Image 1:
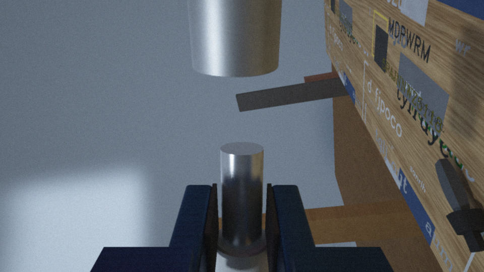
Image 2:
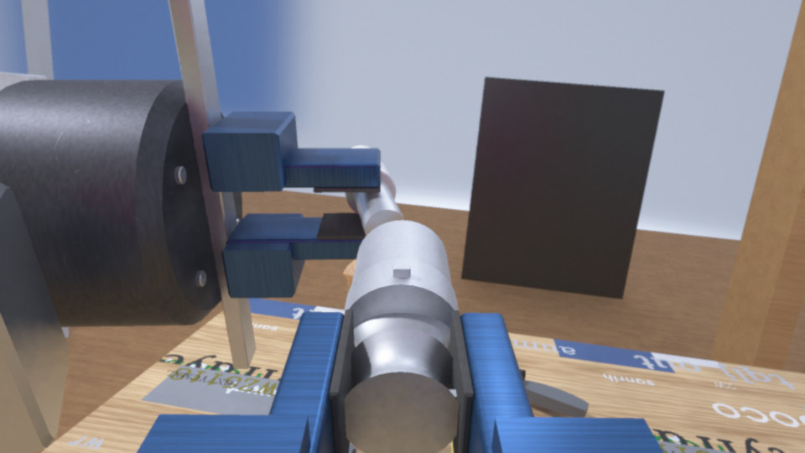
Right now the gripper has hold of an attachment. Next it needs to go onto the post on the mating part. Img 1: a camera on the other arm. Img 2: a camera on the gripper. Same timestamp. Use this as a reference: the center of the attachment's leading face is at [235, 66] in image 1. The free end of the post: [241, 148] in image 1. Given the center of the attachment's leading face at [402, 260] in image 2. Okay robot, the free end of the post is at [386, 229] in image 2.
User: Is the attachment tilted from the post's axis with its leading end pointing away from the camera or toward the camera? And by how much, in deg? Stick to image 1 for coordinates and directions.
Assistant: Away, 12°
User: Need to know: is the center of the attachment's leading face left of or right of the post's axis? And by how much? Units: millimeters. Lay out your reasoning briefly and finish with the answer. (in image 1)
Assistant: Leading end at [235, 66], post at [241, 148]
Gap along the axis ≈ 23.3 mm
Pushed straight on, it lands at [236, 147]
Its miss has a component of 5.9 px left
Scale that way ≈ 3.43 px/mm
Offset = 5.9 / 3.43 = 1.7 mm
=> Left, 1.7 mm
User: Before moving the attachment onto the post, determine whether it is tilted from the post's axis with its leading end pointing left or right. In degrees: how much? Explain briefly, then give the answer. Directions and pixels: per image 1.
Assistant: Leading end at [235, 66]
10 mm back along its center line: [235, 26]
If it were straight, that would be at [235, 26]
The difference has a component of 0.1 px left
At about 3.88 px/mm, that's 0.1 / 3.88 = 0.0 mm
Its rear end leans asin(0.0 / 10) = 0° that way
=> 0°
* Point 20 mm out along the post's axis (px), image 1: [241, 78]
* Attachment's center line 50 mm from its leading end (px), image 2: [400, 409]
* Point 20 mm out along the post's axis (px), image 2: [399, 260]
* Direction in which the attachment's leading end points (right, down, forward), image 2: [0.00, -0.42, 0.91]
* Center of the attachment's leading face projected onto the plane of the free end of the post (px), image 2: [386, 223]
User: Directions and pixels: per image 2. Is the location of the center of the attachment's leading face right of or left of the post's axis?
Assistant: Right
